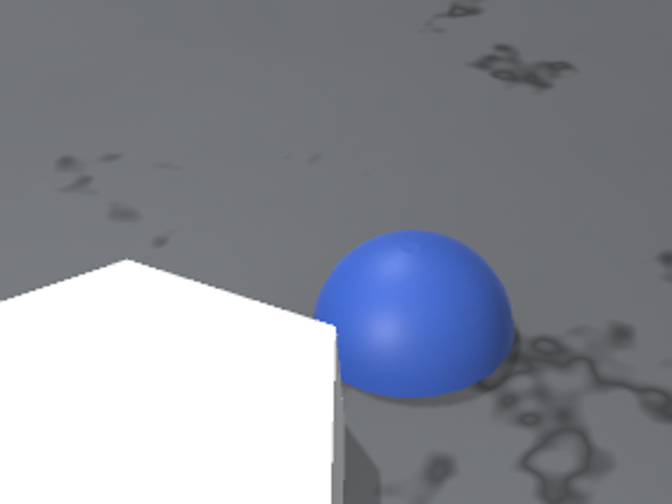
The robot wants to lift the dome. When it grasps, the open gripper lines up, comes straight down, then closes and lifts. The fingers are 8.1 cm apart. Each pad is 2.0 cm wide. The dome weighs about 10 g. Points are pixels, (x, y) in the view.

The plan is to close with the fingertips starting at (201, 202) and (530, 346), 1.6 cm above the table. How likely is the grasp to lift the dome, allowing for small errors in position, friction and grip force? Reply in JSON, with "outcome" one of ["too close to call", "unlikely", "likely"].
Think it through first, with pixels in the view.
Way in: clear.
The fingers overlap it by 0.4 cm from their tips.
They meet a corner or a slope.
That's too steep for friction to hold.
Answer: {"outcome": "unlikely"}
